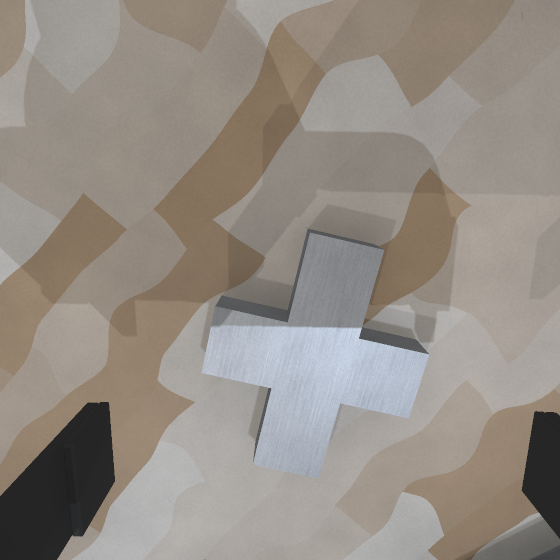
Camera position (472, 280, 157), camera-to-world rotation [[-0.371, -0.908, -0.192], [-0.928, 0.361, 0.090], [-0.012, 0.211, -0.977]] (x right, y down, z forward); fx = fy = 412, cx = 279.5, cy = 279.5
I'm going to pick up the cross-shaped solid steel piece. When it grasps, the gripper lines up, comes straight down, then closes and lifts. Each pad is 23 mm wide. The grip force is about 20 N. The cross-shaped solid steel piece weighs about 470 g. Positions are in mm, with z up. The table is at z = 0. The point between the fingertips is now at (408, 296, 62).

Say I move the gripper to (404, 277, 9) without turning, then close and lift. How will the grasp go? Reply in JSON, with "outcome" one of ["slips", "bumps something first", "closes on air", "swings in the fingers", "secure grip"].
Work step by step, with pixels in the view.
Open fingertips: (217, 351) and (496, 357)
Their height above the table: 9 mm
Way in: a finger hits the cross-shaped solid steel piece at (214, 375).
Answer: {"outcome": "bumps something first"}

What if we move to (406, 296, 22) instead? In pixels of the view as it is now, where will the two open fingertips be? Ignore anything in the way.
(161, 379) and (462, 385)

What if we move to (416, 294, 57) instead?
(114, 405) and (515, 413)

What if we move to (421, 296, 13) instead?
(151, 333) and (441, 339)
